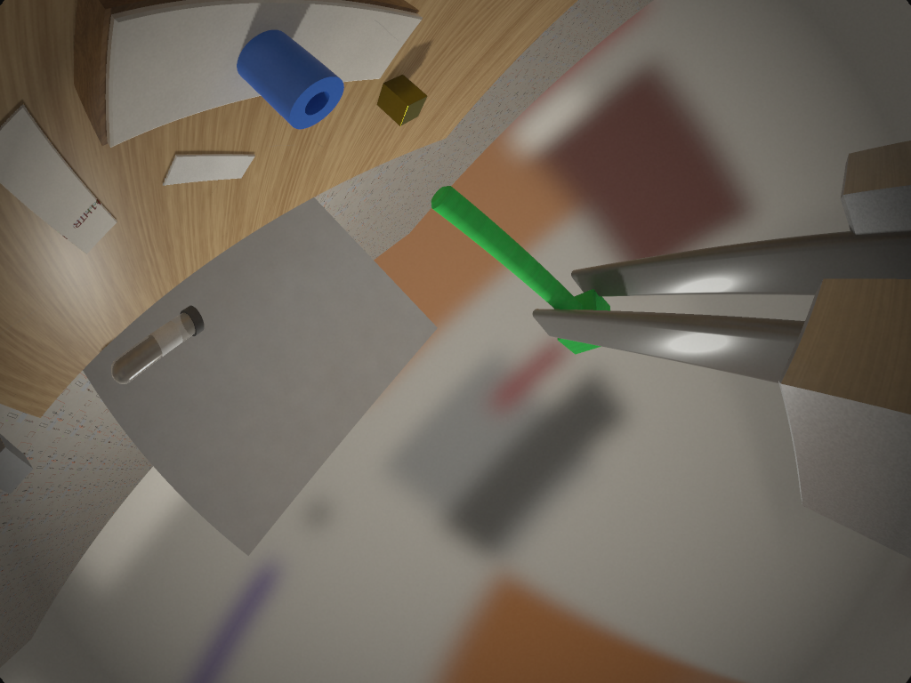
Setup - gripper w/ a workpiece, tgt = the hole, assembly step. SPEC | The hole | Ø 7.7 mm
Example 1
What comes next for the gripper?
Swing the workpiece's back end 8.5° left and 24.4° closer to the camera, pivoting on its tip. Move the workpiece 4.4 mm left and 6.6 mm farther from the camera. Then guide it straight in.
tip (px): [437, 194]
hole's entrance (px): [317, 103]
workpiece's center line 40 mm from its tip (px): [550, 289]
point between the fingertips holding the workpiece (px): [562, 302]
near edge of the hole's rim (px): [311, 98]
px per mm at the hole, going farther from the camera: 2.0
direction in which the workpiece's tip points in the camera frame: [-0.73, -0.43, -0.53]
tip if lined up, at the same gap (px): [426, 210]
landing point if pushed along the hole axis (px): [320, 81]
